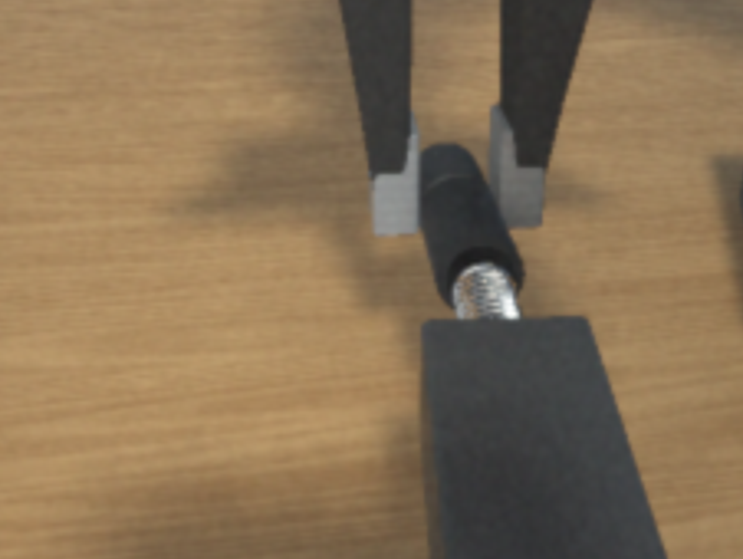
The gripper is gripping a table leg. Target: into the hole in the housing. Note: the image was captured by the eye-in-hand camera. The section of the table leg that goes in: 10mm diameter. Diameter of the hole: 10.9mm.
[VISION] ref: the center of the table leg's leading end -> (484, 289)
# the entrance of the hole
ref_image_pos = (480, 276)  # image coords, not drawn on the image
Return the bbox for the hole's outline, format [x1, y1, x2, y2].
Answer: [446, 246, 514, 306]
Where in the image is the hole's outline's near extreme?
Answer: (470, 248)
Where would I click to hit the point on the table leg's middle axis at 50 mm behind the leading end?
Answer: (532, 542)
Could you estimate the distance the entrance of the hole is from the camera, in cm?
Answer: 15.2 cm
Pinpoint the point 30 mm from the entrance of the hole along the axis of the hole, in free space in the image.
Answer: (520, 387)
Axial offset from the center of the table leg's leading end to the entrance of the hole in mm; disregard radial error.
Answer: 1 mm
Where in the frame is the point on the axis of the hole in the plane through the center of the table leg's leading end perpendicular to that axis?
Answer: (481, 278)
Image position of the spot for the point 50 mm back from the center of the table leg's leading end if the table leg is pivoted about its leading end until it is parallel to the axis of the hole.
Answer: (563, 511)
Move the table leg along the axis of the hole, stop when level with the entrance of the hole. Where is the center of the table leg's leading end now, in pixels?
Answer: (483, 287)
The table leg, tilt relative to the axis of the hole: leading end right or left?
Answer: Right
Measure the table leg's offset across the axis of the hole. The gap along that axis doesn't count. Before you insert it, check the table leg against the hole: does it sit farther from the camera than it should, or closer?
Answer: Farther
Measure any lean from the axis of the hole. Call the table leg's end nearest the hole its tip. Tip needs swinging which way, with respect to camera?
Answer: Away from the camera.
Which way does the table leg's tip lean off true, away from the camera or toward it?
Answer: Toward
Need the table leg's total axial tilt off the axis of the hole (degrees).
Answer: 6.2°
